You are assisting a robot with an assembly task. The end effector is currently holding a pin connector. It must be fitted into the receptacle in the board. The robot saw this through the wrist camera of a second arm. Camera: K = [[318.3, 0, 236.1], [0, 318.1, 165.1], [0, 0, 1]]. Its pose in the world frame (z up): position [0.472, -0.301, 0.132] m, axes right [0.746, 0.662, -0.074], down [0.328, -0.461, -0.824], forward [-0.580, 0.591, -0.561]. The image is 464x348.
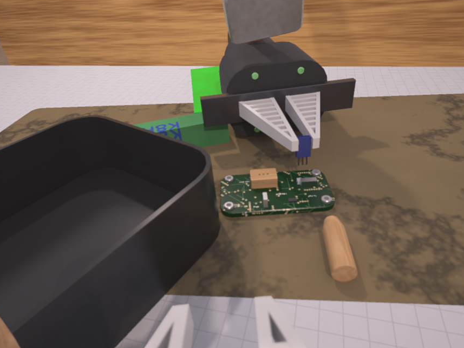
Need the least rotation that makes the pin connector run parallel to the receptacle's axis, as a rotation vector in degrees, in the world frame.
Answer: [9, 6, 0]
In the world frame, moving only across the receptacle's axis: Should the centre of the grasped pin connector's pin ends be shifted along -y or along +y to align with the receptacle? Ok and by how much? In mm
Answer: -y, 14.4 mm
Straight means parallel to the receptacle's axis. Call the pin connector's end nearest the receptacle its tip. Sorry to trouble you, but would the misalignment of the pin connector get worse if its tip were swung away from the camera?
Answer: No
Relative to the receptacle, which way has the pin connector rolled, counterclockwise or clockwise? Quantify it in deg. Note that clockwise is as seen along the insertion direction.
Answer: Unclear from this view: probably between 18.0 degrees clockwise and 26.0 degrees counterclockwise. I'd look again from closer, or from another side.
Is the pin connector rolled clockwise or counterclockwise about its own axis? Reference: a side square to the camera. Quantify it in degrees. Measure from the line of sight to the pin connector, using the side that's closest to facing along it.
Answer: Can't tell exactly from this view: somewhere between 7.0 degrees clockwise and 37.0 degrees counterclockwise. I'd look again from closer, or from another side.
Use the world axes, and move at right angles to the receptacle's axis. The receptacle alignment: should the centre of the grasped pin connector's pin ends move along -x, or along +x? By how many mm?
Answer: -x, 19.8 mm
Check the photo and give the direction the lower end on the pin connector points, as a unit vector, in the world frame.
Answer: [0.11, -0.15, -0.98]
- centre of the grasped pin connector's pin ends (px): (302, 164)
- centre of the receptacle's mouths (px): (263, 174)
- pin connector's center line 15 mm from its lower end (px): (303, 142)
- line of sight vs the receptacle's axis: 54.0 degrees
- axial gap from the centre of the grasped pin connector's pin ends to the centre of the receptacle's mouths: 7.1 mm
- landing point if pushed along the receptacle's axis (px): (302, 174)
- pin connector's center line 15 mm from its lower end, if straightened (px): (303, 144)
